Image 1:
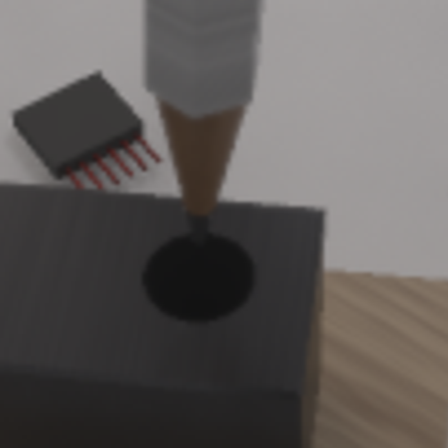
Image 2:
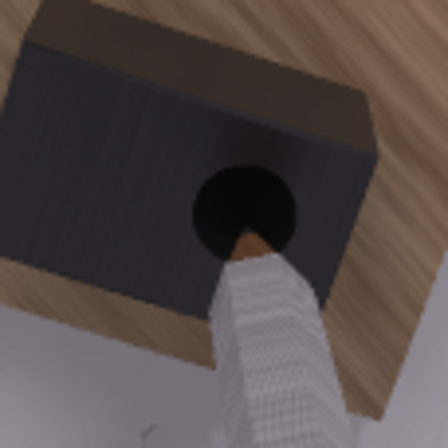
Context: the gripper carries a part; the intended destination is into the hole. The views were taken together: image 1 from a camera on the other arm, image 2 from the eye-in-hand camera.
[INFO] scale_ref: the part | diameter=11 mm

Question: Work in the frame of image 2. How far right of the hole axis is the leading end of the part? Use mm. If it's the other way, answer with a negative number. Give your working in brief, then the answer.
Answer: Leading end at [247, 232], hole at [245, 215]
Gap along the axis ≈ 6.4 mm
Pushed straight in, it lands at [247, 216]
Its miss has a component of 2.9 px right
Scale that way ≈ 8.69 px/mm
Offset = 2.9 / 8.69 = 0.3 mm
=> 0.3
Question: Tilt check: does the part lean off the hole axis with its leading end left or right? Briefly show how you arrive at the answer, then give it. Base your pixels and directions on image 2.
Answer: Leading end at [247, 232]
50 mm back along its center line: [279, 392]
If it were straight, that would be at [246, 383]
The difference has a component of 33.2 px right
At about 10.94 px/mm, that's 33.2 / 10.94 = 3.0 mm
Its tail end leans asin(3.0 / 50) = 3° that way, so its leading end points left
=> left
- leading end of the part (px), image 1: [199, 240]
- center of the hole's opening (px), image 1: [199, 276]
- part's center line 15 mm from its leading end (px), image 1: [201, 142]
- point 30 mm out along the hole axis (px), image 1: [182, 77]
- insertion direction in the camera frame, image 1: [-0.02, 0.62, 0.78]
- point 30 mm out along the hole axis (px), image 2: [243, 294]
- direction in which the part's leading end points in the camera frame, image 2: [-0.09, -0.36, 0.93]
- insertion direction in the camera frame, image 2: [-0.03, -0.34, 0.94]
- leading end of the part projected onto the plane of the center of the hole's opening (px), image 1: [202, 277]
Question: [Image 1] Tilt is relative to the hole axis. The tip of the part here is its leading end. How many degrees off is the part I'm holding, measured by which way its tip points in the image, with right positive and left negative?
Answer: -4°
